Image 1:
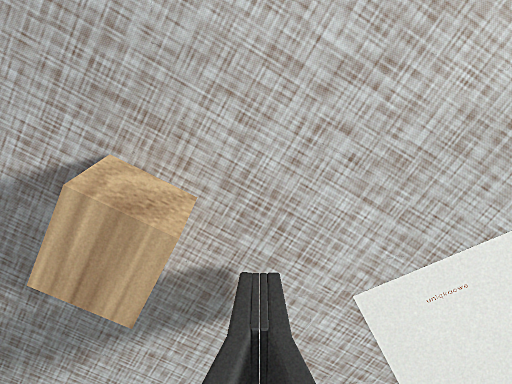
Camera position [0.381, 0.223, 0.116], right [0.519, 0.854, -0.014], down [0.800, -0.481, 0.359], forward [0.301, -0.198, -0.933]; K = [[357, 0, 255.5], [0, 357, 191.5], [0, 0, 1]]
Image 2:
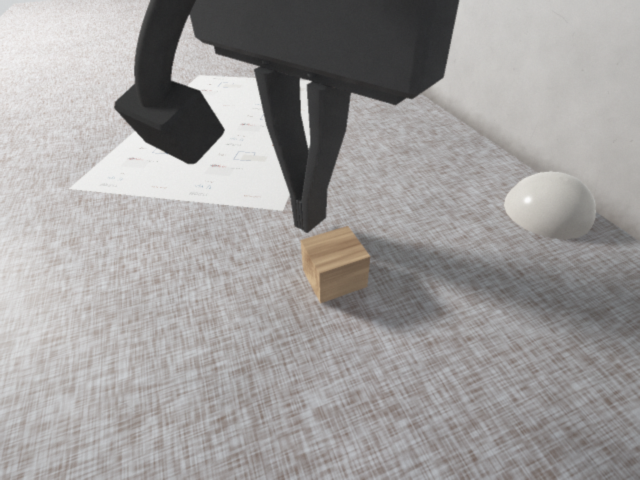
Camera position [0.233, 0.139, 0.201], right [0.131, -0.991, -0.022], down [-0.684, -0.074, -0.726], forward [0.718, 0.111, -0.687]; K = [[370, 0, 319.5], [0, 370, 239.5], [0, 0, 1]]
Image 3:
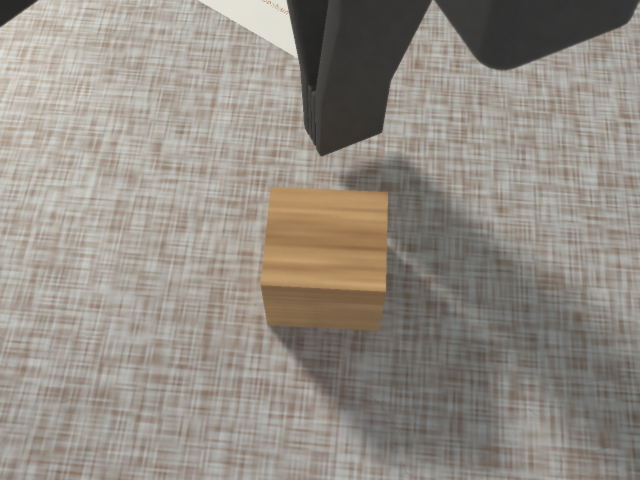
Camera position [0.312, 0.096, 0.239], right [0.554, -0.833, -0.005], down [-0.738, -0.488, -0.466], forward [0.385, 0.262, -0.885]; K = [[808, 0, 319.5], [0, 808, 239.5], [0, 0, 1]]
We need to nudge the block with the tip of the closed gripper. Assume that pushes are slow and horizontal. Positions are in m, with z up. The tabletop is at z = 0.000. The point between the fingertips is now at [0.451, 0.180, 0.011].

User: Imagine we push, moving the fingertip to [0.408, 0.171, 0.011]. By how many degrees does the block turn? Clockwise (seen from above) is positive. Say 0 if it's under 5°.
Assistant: -29
